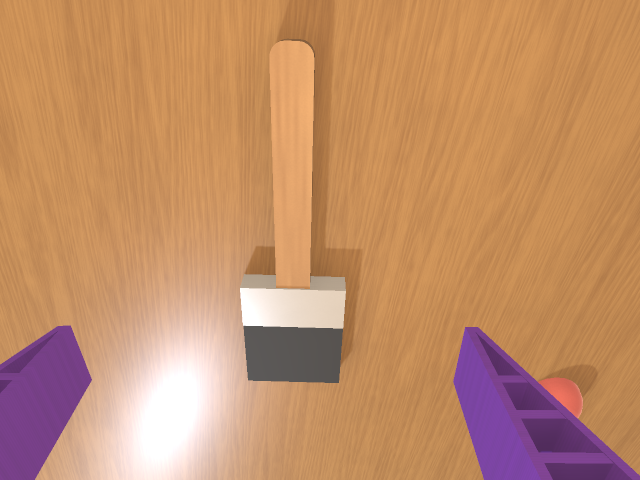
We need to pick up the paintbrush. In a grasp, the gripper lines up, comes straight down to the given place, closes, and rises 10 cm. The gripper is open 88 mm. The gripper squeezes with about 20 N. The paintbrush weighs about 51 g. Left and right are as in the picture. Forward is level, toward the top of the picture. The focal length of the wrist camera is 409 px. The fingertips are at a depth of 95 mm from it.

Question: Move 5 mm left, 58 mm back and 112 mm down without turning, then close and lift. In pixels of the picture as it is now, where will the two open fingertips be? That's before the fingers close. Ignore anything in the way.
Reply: [211, 281] and [373, 281]

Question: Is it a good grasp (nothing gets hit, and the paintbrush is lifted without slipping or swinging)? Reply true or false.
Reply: true

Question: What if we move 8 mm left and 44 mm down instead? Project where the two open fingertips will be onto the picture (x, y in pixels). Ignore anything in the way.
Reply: [125, 256] and [394, 256]

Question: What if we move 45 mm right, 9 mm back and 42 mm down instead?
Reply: [287, 282] and [553, 283]

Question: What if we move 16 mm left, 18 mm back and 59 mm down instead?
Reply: [135, 275] and [365, 276]
